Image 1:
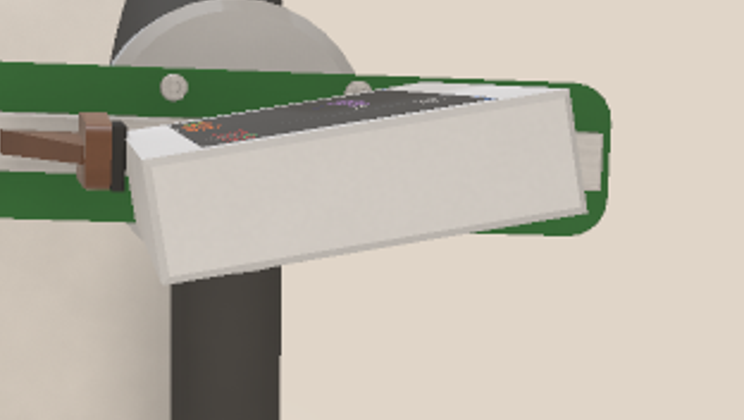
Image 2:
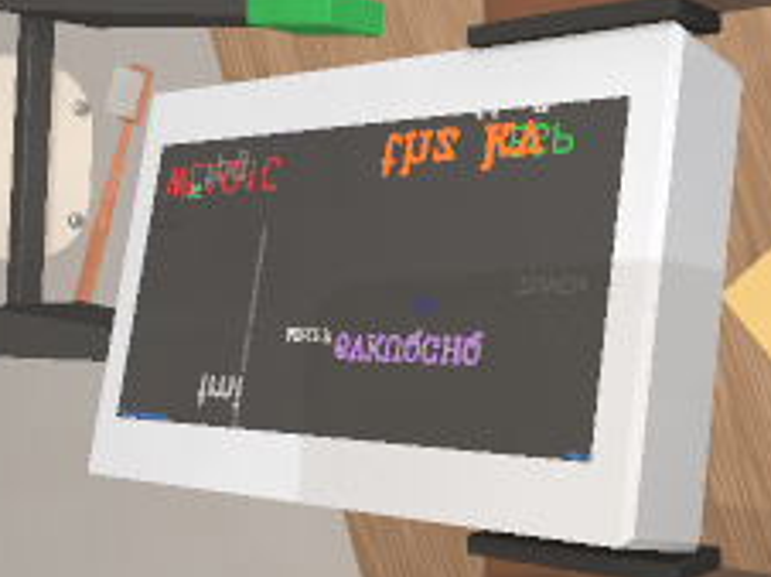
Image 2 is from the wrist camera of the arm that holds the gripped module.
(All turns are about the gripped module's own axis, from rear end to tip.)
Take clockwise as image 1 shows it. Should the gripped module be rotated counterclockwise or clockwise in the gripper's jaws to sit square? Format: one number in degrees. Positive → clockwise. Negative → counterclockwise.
+11
